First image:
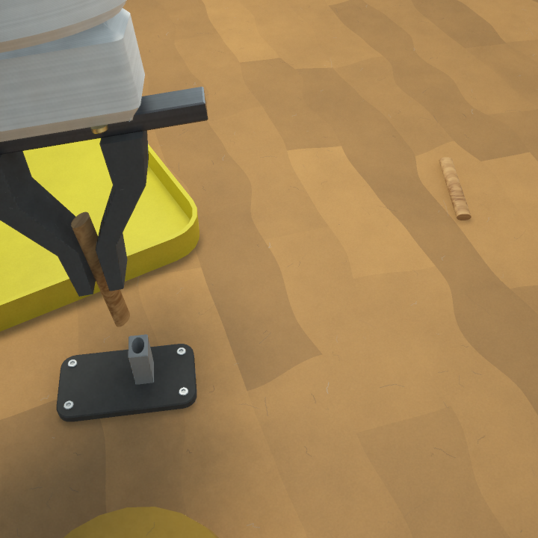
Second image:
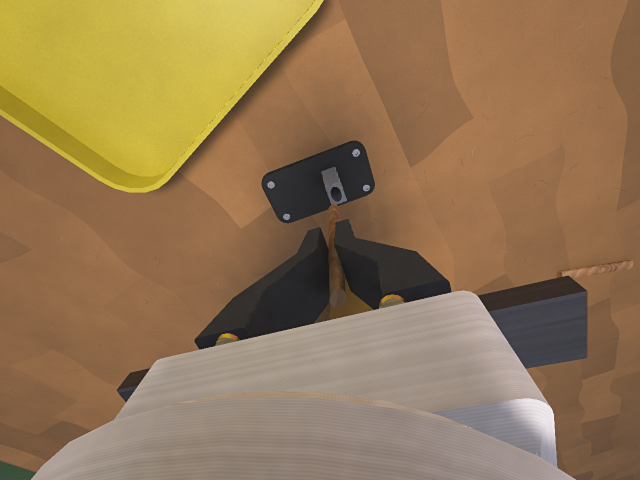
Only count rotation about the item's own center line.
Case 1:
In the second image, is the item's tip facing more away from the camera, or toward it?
away
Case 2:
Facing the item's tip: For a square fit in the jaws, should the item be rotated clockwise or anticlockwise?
clockwise
